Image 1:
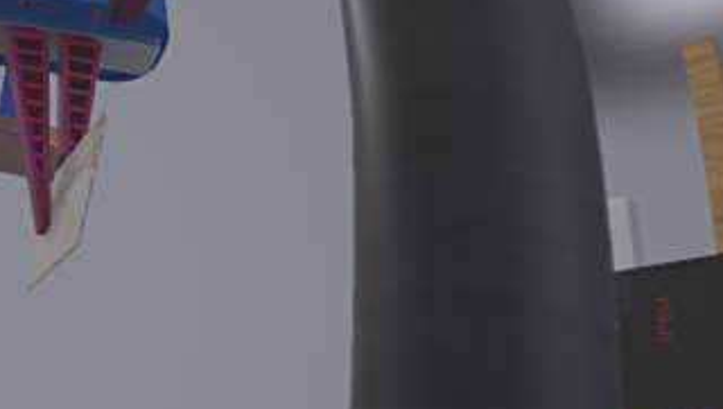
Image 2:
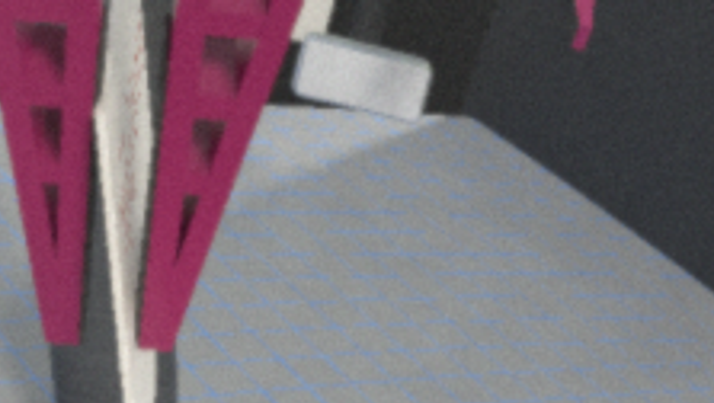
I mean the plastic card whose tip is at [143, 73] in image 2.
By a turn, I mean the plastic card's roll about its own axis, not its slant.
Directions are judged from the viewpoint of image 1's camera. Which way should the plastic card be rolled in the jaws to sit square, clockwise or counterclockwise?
Counterclockwise
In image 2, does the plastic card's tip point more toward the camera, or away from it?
Away
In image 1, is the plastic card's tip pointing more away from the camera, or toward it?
Toward
